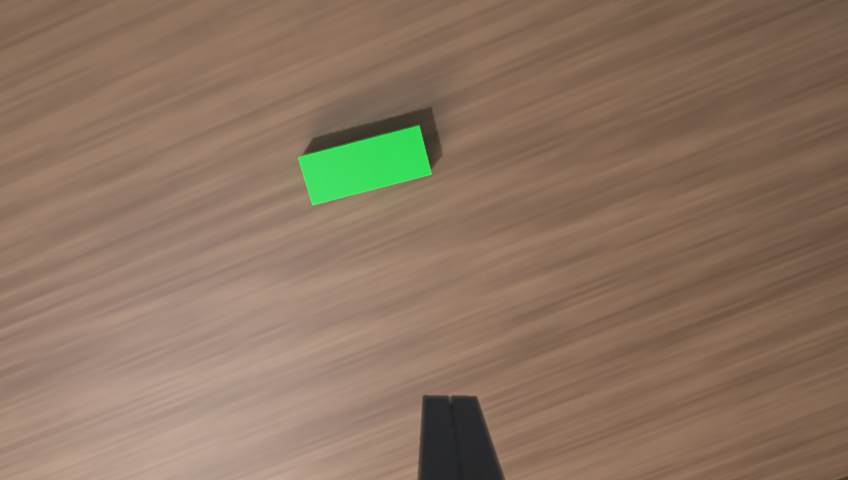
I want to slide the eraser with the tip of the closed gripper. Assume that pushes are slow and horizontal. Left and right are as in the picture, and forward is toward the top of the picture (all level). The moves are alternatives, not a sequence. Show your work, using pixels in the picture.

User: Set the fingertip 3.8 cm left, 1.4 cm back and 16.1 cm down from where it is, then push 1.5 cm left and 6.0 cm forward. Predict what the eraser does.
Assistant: Center of mass: (366, 164)
Path: (344, 268) to (306, 139)
Looking along the push, its line passes 2.3 cm left of the center of mass.
Pushing on the left turns it clockwise.
Answer: It slides, and turns clockwise by about 50° (seen from above).

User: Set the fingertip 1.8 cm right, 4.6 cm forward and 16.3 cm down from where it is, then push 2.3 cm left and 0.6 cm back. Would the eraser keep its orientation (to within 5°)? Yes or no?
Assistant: Center of mass: (366, 164)
Path: (465, 138) to (414, 152)
The line of the push goes through the center of mass.
That leaves almost no lever to turn it.
Answer: Yes
